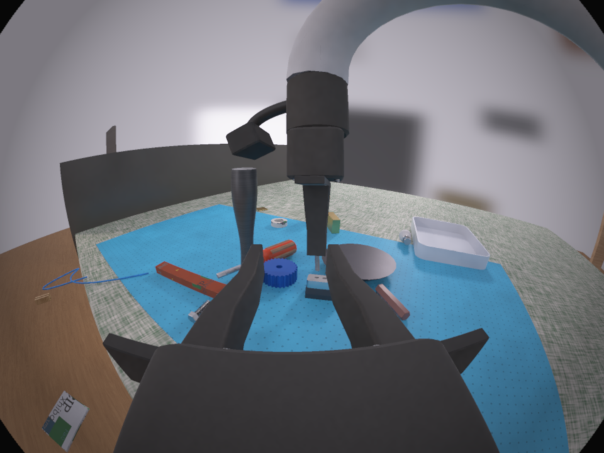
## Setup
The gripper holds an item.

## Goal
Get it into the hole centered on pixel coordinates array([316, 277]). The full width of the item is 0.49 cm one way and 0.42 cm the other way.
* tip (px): (317, 270)
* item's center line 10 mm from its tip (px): (317, 261)
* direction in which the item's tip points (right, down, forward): [0.05, 0.98, 0.17]
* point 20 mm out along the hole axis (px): (318, 260)
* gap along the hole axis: 7.1 mm
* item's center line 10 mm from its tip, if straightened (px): (318, 261)
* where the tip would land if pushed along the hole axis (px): (317, 276)
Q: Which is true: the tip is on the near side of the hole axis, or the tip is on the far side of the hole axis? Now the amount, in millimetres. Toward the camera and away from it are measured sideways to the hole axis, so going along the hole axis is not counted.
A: Hard to tell from this view: probably between 1.0 mm to the far side and 13.0 mm to the far side. A closer look or another angle would help.
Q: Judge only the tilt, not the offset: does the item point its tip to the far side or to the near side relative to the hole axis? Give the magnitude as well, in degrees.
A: Unclear from this view: probably between 9° to the near side and 33° to the far side. I'd look again from closer, or from another side.
